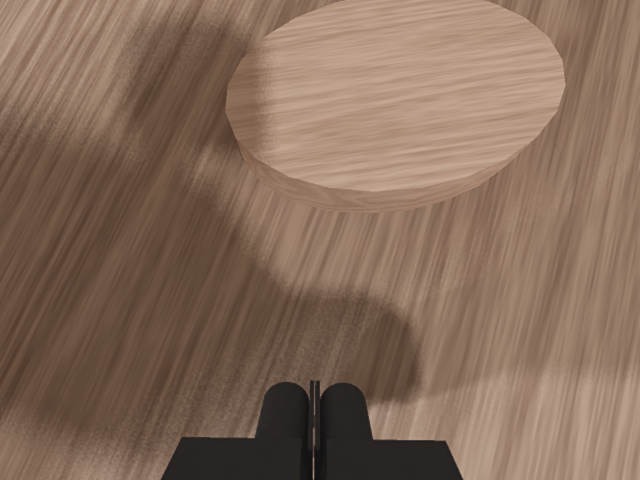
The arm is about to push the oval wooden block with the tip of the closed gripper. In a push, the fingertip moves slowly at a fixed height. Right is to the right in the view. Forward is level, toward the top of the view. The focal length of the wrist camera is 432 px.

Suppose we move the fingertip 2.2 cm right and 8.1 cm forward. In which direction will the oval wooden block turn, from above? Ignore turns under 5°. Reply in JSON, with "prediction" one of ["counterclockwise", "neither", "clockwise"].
{"prediction": "neither"}

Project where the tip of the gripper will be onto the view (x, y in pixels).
(388, 122)

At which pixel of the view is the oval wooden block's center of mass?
(391, 104)

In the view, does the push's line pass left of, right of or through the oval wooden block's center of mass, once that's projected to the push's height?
Through it
